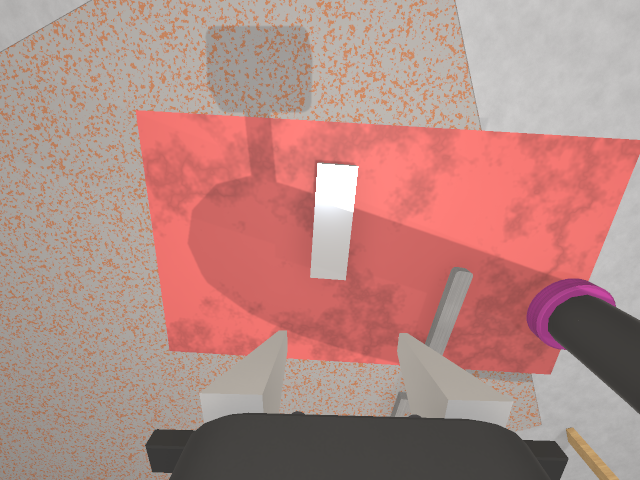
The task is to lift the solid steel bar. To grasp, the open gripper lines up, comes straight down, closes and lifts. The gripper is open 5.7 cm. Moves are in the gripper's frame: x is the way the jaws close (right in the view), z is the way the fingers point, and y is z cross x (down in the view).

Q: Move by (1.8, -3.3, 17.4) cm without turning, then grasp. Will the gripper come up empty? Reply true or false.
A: true

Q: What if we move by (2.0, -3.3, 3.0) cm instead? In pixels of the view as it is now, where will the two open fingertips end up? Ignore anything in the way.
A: (326, 259) and (425, 261)

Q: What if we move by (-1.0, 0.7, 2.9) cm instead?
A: (278, 317) and (369, 319)
